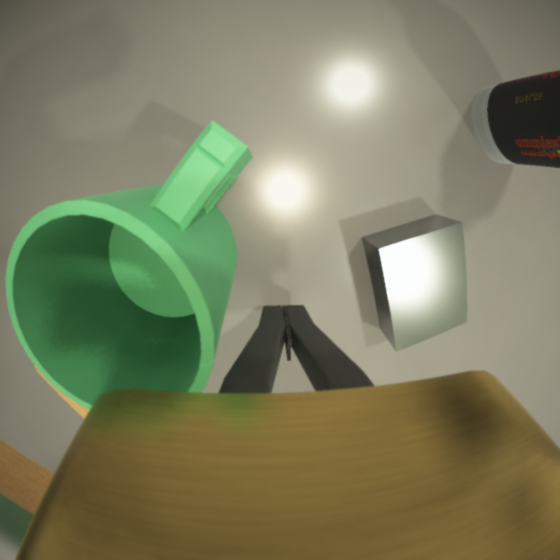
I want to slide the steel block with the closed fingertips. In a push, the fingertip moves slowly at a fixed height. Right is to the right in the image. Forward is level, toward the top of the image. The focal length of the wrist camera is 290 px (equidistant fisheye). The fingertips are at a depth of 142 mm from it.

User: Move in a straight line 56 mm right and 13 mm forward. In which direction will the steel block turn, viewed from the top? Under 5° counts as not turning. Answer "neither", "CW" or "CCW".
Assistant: neither
